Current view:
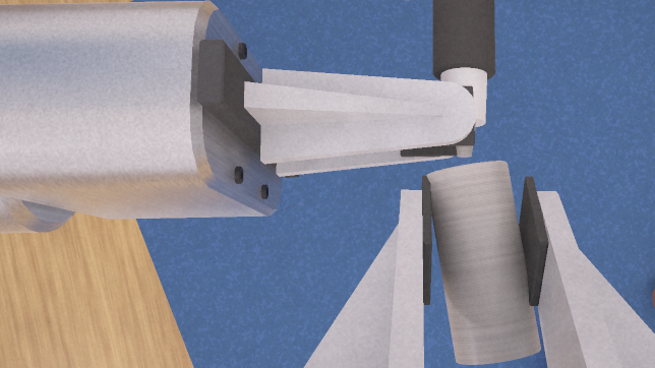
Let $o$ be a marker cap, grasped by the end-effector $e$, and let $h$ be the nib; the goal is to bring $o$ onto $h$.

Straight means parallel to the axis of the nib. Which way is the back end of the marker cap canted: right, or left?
It's canted right.

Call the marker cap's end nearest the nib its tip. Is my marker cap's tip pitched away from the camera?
No.

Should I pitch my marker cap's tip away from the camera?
Yes.

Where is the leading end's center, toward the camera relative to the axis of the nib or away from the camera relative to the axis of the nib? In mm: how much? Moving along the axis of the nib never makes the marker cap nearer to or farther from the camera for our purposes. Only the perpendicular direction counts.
Toward, 54 mm

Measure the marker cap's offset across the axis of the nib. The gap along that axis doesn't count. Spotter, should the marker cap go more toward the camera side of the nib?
No

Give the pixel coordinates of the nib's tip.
(464, 156)

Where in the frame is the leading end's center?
(466, 169)

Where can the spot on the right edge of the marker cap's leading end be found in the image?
(507, 162)

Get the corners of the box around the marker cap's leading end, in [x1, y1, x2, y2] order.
[425, 160, 507, 176]

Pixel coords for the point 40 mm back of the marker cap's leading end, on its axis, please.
(497, 347)

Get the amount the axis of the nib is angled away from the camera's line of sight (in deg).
79 degrees

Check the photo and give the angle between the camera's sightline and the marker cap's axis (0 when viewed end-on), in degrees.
84 degrees

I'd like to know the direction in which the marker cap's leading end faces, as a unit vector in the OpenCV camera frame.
[-0.16, -0.98, 0.14]

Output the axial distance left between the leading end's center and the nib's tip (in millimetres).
14 mm

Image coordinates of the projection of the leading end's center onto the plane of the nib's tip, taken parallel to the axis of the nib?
(465, 111)

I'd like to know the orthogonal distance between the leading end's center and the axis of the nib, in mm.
54 mm
